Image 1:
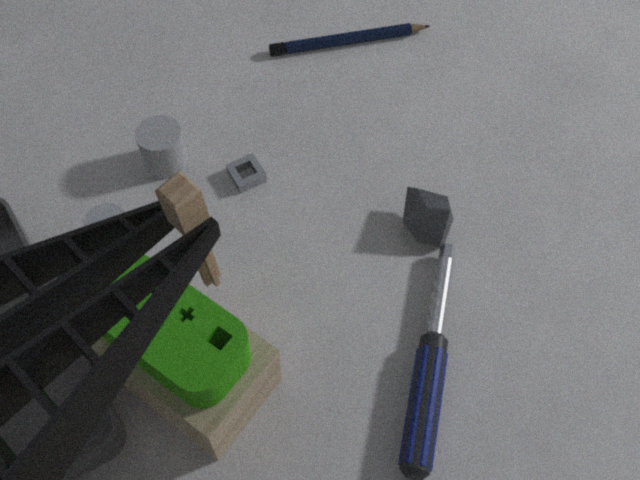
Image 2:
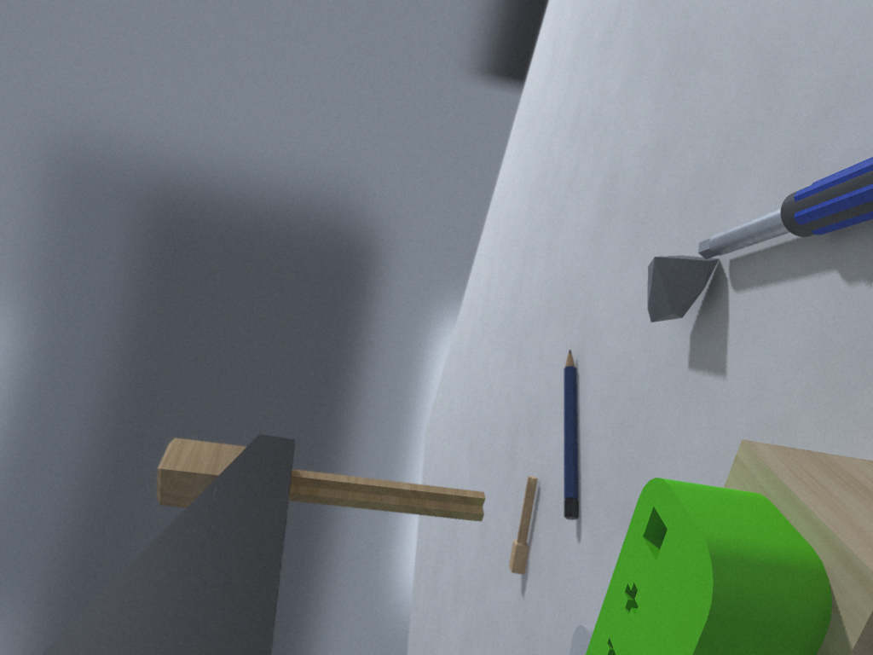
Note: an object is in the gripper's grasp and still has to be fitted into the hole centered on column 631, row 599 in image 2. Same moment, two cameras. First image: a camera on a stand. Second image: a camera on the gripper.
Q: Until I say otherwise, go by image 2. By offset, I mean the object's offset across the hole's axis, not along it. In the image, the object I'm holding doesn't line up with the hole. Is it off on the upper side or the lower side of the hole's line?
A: upper
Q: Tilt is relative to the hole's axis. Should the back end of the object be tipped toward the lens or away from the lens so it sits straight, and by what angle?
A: Away from the lens, 5°
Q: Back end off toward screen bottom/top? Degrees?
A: Toward screen bottom, 2°
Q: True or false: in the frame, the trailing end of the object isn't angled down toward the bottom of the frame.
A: False
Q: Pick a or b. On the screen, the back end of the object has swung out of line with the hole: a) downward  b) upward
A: a
